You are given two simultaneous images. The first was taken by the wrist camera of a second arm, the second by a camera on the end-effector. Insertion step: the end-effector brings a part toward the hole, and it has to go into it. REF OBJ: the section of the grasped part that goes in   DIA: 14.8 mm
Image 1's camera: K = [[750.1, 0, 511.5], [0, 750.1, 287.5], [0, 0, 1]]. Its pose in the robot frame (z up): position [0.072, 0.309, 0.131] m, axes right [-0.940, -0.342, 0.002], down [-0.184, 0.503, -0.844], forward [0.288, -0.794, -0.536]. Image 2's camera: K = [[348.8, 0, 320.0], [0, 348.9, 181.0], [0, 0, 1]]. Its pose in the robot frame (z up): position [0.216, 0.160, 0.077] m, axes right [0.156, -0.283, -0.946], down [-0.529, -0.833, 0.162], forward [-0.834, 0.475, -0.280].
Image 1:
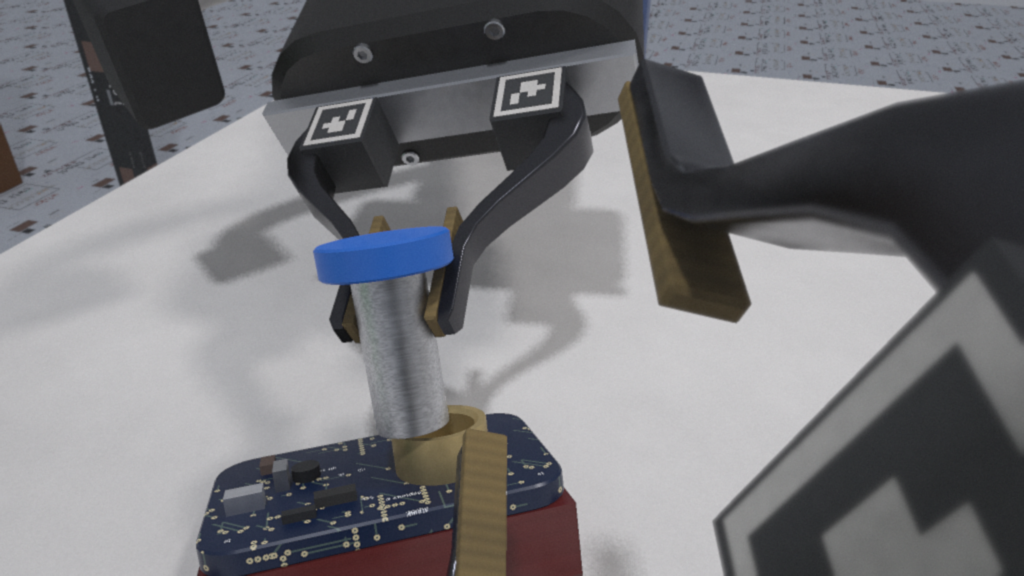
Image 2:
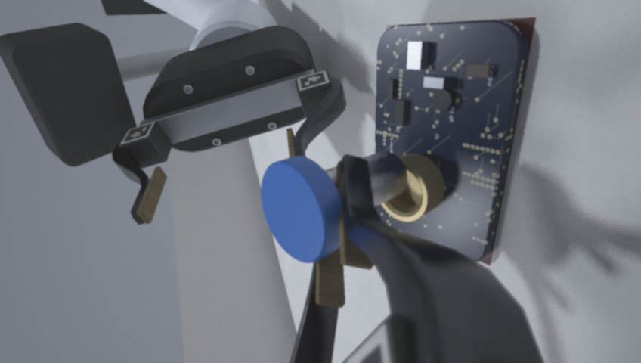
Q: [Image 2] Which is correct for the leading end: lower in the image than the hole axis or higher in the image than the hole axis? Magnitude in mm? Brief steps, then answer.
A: Leading end at (387,174), hole at (399,191)
Gap along the axis ≈ 1.8 mm
Pushed straight in, it lands at (391,172)
Its miss has a component of 20.6 px up in the image
Scale that way ≈ 3.18 px/mm
Offset = 20.6 / 3.18 = 6.5 mm
So: higher, 6.5 mm
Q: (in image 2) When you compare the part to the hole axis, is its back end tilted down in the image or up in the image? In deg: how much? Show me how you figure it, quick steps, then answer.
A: Leading end at (387,174)
30 mm back along its center line: (315,203)
If it were straight, that would be at (314,205)
The difference has a component of 1.8 px up in the image
At about 3.83 px/mm, that's 1.8 / 3.83 = 0.5 mm
Its back end leans asin(0.5 / 30) = 1° that way, so its leading end points down in the image
So: up, 1 degree
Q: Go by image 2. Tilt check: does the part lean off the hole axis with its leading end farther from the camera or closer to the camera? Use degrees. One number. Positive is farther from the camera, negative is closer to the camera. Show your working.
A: If it were straight, the part would be seen about 43° from end-on
It's seen about 42° from end-on
Its back end leans 43 - 42 = 1° closer to the camera, so its leading end points farther from the camera
So: 1
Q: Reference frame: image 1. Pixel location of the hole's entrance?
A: (438,421)
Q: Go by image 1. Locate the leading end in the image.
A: (413,424)
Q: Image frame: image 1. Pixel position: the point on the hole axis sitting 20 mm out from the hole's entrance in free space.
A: (426,329)
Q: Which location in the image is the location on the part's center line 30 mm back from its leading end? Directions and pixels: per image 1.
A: (388,280)
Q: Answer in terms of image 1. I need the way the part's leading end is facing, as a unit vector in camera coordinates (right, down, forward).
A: [0.14, 0.97, 0.18]
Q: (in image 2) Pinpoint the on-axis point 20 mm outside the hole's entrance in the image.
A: (355,213)
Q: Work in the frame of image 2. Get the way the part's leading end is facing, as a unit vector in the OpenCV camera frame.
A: [0.75, -0.26, 0.61]
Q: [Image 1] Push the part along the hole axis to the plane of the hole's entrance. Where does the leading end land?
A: (414,432)
